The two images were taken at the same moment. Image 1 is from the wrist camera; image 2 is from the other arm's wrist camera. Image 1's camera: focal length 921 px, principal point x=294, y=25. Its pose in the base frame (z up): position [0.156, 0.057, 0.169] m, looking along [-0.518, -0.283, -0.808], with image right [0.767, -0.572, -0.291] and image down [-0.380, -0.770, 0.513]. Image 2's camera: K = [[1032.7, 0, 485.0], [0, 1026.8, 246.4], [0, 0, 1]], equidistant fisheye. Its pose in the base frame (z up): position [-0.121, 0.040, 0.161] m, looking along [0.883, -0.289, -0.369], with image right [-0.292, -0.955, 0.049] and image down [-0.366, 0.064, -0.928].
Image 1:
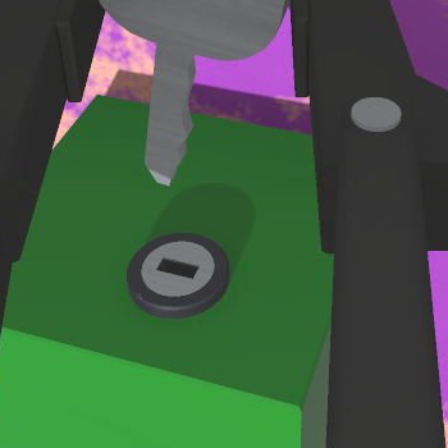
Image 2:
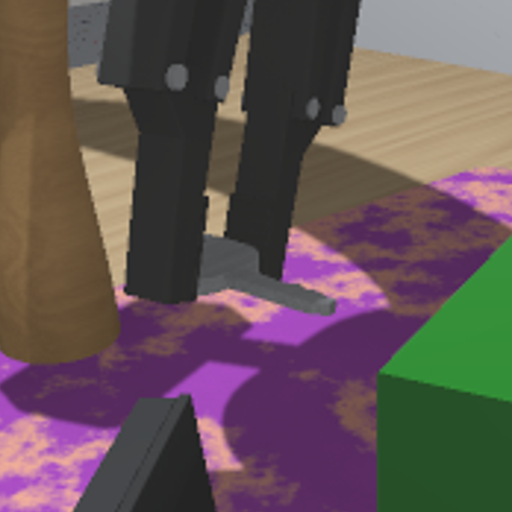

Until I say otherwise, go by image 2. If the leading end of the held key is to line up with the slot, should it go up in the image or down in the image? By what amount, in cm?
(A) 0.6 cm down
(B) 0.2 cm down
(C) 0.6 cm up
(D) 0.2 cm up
A

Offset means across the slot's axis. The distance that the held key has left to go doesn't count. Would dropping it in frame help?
Yes

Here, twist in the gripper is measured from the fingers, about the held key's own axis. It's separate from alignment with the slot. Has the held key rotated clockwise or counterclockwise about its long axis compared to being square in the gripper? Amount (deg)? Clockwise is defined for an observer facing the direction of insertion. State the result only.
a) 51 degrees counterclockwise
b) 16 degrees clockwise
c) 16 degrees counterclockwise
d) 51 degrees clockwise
b

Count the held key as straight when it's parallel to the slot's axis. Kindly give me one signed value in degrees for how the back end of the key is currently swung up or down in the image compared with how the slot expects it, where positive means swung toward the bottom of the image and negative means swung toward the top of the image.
-4°

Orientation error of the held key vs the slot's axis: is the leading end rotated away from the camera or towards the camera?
towards
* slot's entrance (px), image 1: x=178, y=268
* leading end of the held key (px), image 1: x=166, y=178
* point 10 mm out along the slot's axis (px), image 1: x=173, y=225
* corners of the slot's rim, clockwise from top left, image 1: x=163, y=257, x=199, y=265, x=193, y=279, x=156, y=270
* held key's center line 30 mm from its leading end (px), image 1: x=185, y=16
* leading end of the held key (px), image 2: x=333, y=307
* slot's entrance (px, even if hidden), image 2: x=451, y=366
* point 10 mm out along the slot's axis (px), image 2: x=402, y=355
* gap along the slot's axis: 2.6 cm
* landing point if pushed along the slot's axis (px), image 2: x=457, y=333
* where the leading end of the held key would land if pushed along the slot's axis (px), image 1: x=178, y=296

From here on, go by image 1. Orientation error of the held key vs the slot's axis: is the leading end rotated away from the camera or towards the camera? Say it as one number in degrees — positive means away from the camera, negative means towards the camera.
4

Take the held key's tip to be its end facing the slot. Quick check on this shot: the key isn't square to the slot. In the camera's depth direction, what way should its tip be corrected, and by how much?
Toward the camera, 4°
